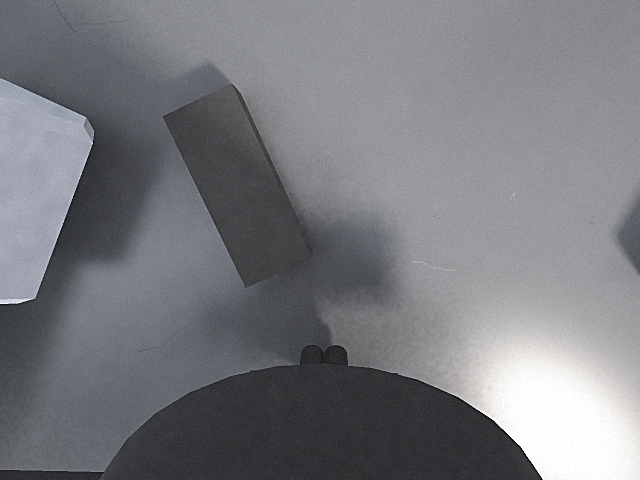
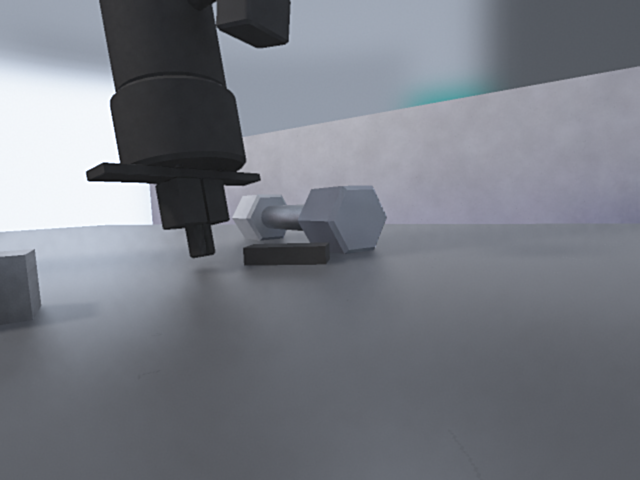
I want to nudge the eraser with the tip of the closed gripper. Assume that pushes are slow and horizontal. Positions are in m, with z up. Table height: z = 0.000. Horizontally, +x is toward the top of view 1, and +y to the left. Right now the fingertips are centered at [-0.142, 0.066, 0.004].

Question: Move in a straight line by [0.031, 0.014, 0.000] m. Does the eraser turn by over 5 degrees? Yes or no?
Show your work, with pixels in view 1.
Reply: The push goes from [323, 361] to [276, 259].
In view 1, it goes mostly up.
The center of mass is at [242, 188].
The push's line passes through the center of mass.
Pushing up, through the center of mass, slides it with almost no turn.
Answer: No
